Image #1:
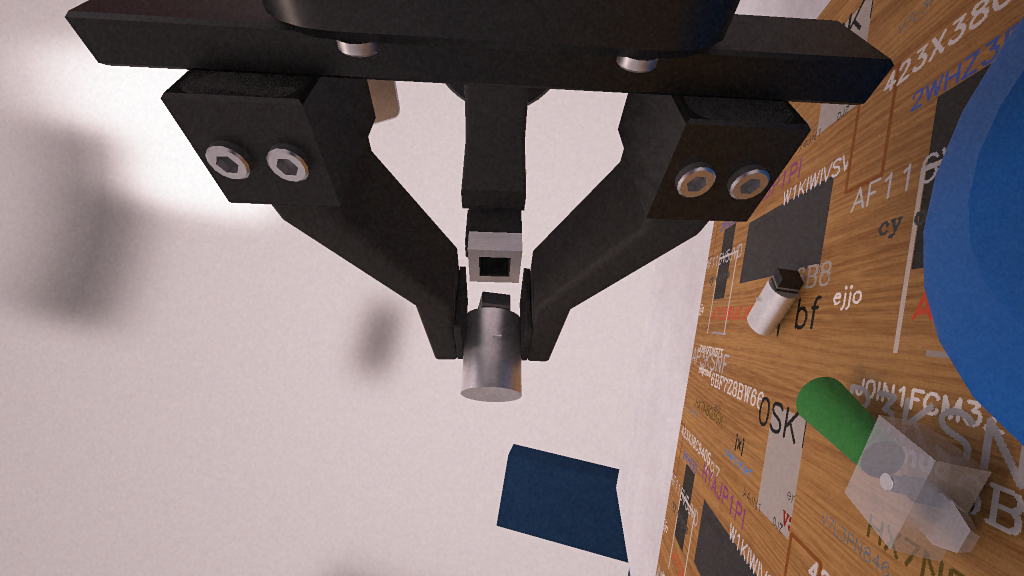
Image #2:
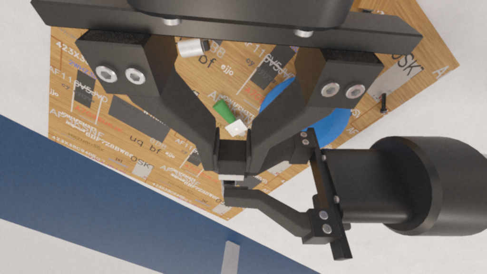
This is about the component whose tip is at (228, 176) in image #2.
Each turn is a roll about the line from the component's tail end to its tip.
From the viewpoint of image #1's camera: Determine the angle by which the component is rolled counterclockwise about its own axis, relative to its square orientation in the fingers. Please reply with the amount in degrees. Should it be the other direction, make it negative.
-10

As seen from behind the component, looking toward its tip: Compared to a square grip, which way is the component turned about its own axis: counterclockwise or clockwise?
Clockwise

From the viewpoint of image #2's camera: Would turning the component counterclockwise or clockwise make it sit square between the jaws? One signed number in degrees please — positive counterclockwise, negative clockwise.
-10

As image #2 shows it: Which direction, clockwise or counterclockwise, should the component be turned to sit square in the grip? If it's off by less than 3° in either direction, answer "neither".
Clockwise
